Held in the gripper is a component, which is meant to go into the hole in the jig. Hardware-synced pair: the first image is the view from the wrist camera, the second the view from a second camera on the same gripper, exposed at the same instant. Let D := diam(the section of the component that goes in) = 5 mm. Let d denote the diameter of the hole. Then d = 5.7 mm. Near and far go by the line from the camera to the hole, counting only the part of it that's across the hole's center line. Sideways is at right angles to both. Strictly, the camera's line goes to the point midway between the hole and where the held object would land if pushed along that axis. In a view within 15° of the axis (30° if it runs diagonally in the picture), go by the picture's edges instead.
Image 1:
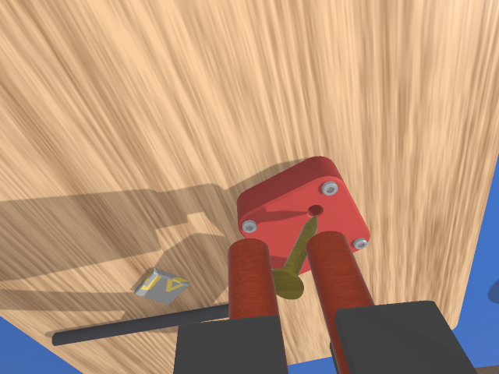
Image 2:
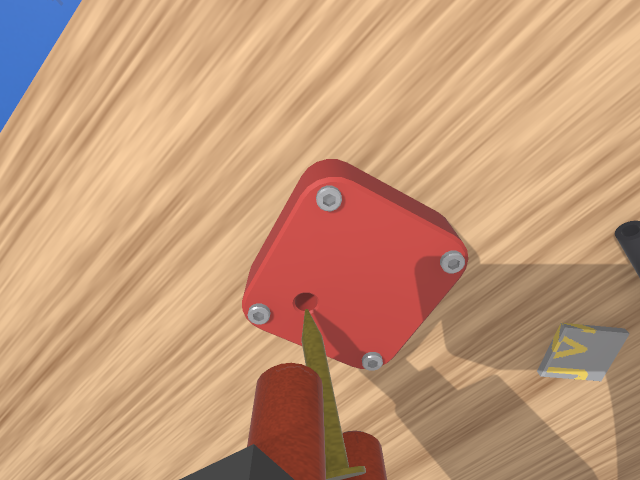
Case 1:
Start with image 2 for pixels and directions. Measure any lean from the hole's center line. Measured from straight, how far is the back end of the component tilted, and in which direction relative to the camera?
27°, away from the camera
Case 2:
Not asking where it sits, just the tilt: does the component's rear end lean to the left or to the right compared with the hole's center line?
right
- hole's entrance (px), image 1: (314, 211)
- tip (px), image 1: (316, 215)
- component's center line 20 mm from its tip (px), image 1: (300, 249)
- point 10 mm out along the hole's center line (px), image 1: (321, 230)
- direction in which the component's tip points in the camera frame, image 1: [0.41, -0.48, 0.78]
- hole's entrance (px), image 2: (306, 303)
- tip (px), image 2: (306, 309)
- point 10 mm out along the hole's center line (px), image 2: (305, 330)
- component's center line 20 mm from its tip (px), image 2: (322, 393)
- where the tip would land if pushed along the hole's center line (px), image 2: (306, 303)
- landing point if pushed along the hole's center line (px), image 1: (314, 211)
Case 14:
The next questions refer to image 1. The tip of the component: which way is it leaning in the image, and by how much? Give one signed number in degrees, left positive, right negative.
-25°
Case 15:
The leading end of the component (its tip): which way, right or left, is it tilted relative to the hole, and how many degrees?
Right, 25°
